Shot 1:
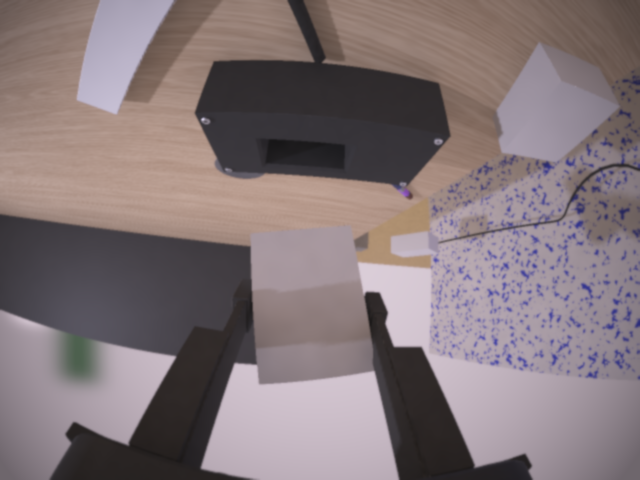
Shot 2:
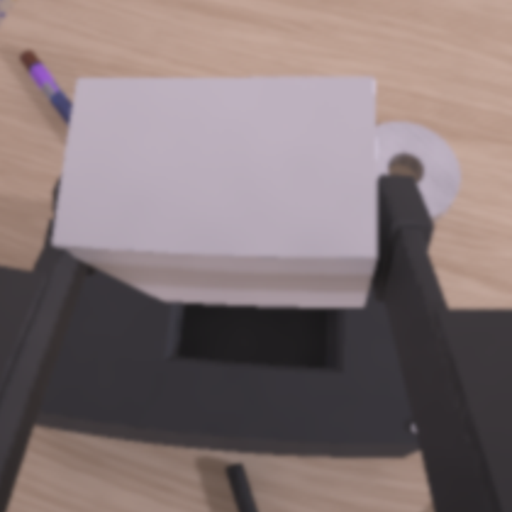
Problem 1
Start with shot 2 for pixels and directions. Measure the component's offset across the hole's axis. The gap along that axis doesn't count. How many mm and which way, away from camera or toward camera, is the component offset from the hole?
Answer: 1.5 mm away from the camera.

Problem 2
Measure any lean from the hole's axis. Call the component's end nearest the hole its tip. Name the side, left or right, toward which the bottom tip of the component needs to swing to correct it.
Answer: left

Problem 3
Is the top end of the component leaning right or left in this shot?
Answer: Left.

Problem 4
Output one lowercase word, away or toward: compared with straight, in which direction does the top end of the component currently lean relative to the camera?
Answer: toward

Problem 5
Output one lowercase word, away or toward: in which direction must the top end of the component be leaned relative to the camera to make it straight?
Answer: away

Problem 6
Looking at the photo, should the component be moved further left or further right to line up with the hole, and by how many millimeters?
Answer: Further right, 1.6 mm

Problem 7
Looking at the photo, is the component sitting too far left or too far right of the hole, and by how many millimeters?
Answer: Too far left, 1.6 mm
